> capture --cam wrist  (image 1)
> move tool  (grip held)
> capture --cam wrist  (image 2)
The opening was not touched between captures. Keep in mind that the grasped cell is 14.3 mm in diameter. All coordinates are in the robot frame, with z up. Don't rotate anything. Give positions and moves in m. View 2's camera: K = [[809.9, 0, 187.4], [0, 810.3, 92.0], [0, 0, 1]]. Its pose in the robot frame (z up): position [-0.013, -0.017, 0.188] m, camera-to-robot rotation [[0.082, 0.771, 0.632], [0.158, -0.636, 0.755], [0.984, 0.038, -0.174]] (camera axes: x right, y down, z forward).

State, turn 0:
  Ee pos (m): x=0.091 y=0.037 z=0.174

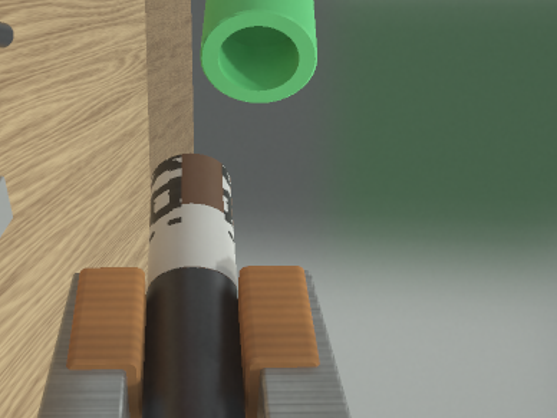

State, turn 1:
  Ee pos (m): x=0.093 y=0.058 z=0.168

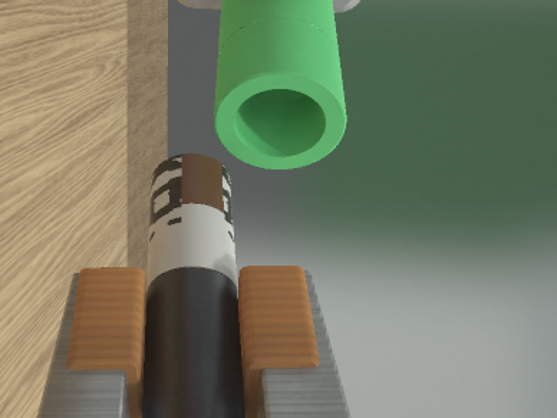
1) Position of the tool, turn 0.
x=0.091 y=0.037 z=0.174
